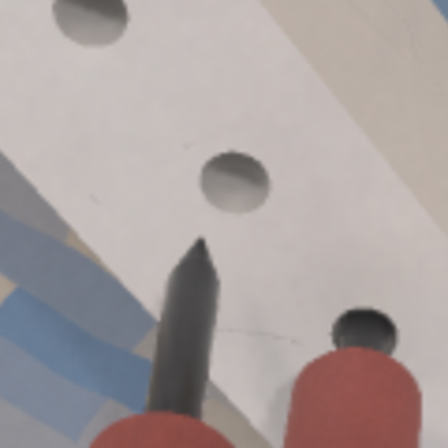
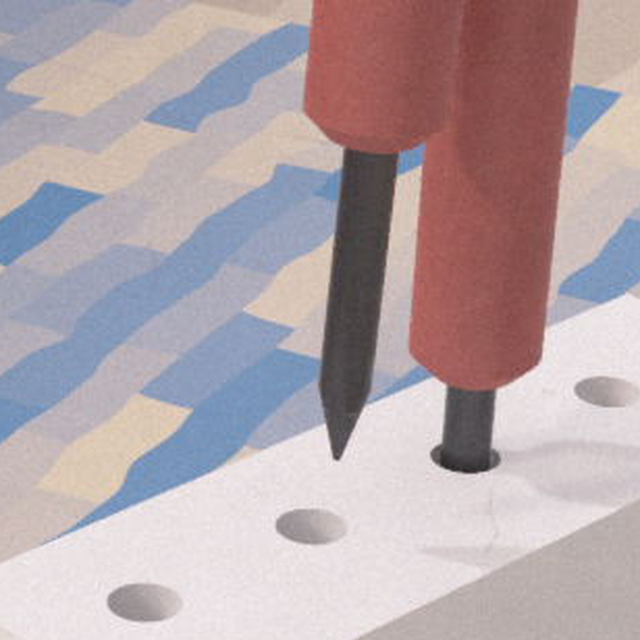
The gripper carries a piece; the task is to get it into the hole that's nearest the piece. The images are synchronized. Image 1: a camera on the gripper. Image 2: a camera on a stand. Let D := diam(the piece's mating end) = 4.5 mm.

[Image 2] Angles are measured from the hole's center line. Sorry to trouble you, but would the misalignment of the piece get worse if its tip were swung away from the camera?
No

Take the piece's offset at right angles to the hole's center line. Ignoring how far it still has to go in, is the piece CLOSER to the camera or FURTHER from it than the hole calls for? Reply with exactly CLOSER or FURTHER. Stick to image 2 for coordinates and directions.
CLOSER

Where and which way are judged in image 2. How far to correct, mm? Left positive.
1.8 mm

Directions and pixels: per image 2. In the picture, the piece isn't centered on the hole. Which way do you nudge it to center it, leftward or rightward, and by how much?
Leftward, 1.8 mm

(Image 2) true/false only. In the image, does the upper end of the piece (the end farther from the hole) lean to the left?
false

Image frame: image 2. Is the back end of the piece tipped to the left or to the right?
right
